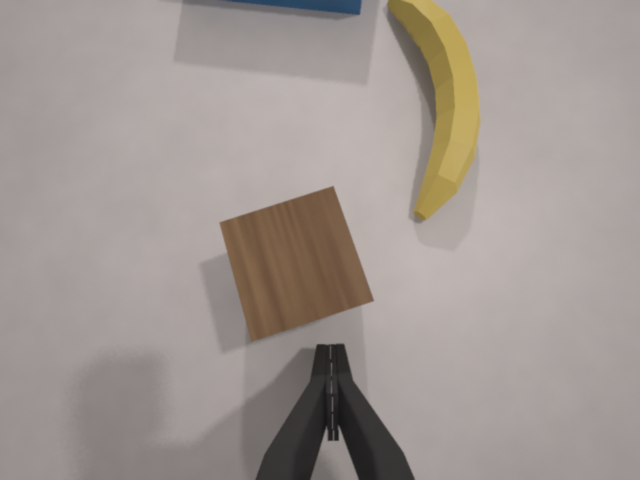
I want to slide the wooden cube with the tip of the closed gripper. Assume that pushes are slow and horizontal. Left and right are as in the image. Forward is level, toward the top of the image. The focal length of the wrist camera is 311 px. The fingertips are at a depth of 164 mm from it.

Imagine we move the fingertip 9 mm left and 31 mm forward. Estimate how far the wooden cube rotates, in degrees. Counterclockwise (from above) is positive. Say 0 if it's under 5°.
0

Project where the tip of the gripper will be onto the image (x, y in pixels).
(313, 304)

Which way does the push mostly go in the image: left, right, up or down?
up

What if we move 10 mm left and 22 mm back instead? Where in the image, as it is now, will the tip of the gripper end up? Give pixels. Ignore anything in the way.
(311, 409)

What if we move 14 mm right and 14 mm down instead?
(356, 359)

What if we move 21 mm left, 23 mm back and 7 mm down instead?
(292, 407)

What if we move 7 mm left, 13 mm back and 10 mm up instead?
(316, 395)
